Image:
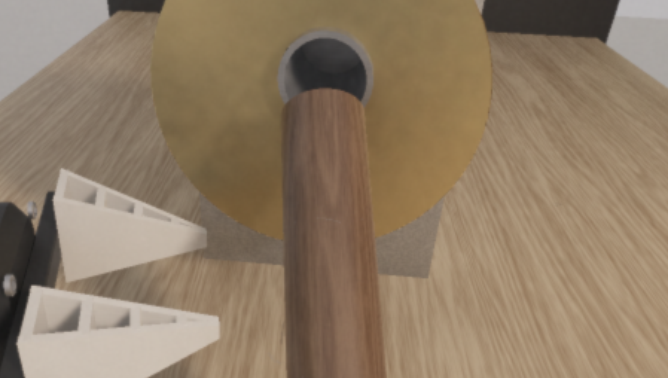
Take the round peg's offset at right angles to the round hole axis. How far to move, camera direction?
6.3 mm toward the camera.
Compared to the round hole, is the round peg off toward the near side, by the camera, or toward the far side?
Toward the far side, 6.3 mm.
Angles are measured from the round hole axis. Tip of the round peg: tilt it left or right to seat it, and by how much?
Right by 12.3°
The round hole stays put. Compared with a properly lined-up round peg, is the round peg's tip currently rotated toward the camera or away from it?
The tip is rotated 31.4° toward the camera.
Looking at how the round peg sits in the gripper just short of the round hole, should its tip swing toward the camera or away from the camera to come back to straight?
Its tip should swing 31.4° away from the camera.
